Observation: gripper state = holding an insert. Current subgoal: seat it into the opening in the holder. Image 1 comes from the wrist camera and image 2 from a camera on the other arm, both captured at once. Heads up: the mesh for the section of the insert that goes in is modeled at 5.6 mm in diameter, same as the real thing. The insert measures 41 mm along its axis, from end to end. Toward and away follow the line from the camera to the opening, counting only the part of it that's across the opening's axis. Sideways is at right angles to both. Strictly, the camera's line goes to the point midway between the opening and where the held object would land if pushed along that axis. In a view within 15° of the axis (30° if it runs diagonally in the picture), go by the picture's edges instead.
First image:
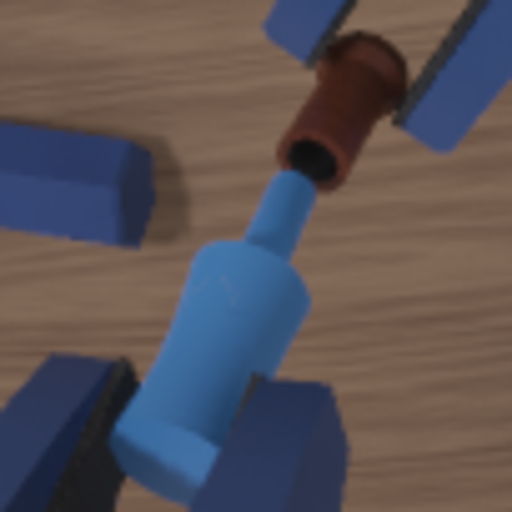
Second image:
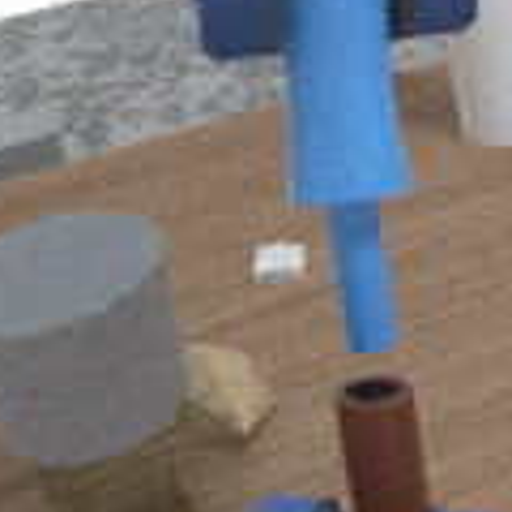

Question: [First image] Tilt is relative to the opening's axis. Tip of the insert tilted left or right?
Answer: Left
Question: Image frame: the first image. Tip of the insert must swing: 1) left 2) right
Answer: 2
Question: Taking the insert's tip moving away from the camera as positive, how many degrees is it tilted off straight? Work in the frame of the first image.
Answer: -4°
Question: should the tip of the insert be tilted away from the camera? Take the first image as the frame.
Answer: yes
